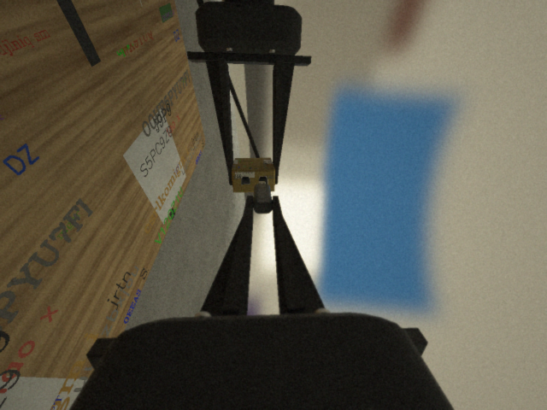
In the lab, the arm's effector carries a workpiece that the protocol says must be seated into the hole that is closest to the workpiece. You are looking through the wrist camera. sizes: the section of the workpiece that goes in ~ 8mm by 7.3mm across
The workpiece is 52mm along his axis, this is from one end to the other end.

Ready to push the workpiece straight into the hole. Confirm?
No. Shift the workpiece 2.0 mm right and 1.7 mm closer to the camera. Then push it straight in.
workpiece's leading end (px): (261, 184)
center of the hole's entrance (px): (263, 180)
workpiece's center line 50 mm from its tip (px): (263, 206)
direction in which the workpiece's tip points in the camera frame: [-0.07, -0.42, 0.90]

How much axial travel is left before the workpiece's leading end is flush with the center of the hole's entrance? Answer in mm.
Unclear from this far: probably 2 to 25 mm. A closer look would help.
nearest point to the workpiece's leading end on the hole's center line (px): (263, 182)
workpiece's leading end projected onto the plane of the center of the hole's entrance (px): (261, 182)
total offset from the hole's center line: 2.6 mm
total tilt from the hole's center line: 2°
